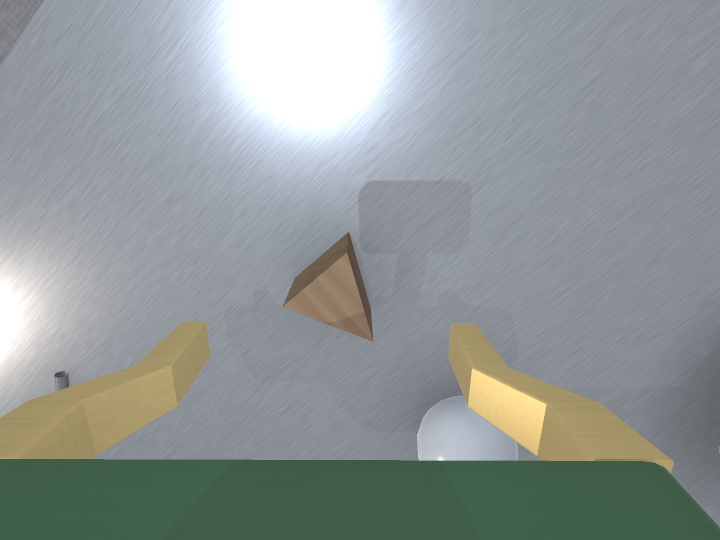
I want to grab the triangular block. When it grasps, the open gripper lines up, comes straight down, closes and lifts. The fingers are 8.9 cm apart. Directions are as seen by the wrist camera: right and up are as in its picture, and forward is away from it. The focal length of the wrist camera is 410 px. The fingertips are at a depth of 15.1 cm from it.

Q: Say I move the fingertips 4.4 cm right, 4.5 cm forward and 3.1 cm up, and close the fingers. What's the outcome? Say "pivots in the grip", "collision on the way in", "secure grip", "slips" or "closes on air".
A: collision on the way in

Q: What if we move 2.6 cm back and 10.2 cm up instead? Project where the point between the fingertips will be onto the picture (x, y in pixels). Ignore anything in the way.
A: [322, 21]

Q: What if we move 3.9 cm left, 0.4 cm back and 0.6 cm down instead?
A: [218, 360]

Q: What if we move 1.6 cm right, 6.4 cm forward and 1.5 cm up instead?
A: [369, 291]

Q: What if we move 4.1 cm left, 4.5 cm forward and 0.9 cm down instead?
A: [251, 342]
